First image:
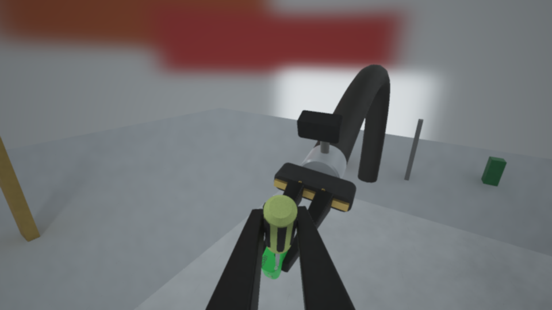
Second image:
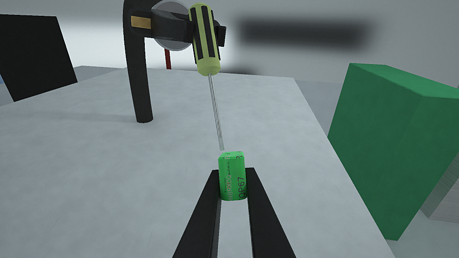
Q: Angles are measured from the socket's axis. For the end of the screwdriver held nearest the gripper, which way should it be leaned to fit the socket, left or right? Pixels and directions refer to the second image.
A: right
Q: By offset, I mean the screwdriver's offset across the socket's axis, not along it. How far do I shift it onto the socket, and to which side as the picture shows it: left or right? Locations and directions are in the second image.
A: 4 mm to the right
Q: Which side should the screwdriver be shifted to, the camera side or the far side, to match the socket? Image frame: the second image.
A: The camera side, 9 mm.
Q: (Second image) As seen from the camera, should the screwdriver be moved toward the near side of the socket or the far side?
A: near
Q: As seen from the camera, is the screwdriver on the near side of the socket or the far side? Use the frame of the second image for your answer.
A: far
